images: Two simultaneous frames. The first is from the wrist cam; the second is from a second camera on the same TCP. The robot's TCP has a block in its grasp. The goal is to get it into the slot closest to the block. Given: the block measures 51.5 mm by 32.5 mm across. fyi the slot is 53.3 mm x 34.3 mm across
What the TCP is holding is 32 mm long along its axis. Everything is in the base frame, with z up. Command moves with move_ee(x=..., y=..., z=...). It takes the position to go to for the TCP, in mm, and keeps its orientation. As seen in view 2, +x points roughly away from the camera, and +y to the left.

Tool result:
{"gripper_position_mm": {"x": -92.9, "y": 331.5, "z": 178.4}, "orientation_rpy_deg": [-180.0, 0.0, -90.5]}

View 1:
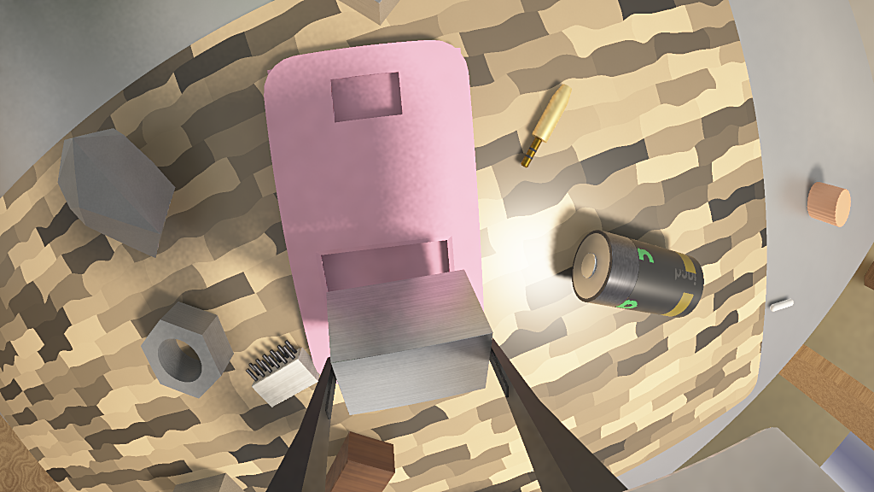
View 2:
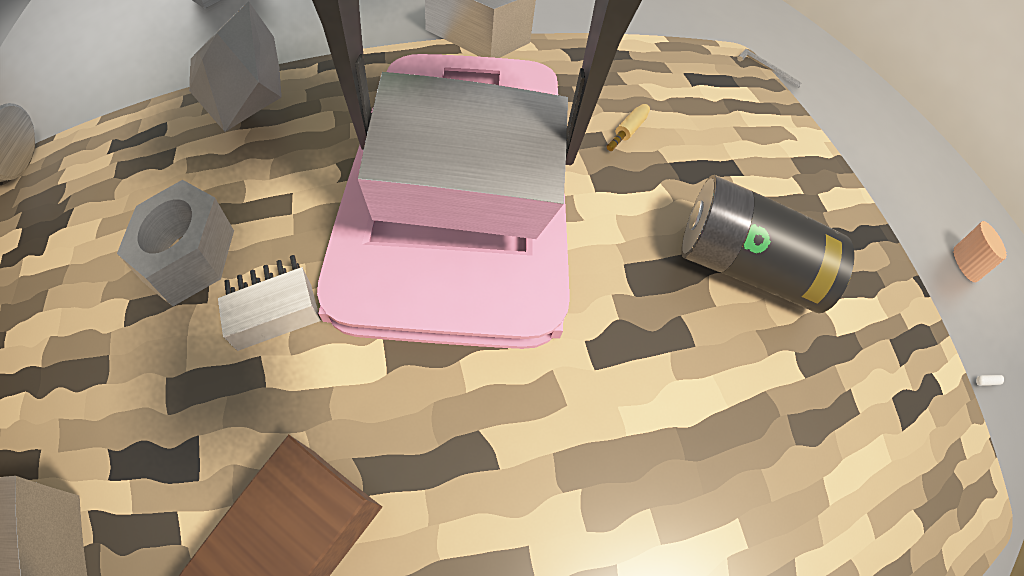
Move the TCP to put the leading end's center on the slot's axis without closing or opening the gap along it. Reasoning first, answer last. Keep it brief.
Now at {"x": -92.9, "y": 331.5, "z": 178.4}
Move by {"x": 4.0, "y": 3.4, "z": 0.0}
x: -92.9 + 4.0 = -88.9
y: 331.5 + 3.4 = 334.9
z: 178.4 + 0.0 = 178.4
=> move_ee(x=-88.9, y=334.9, z=178.4)
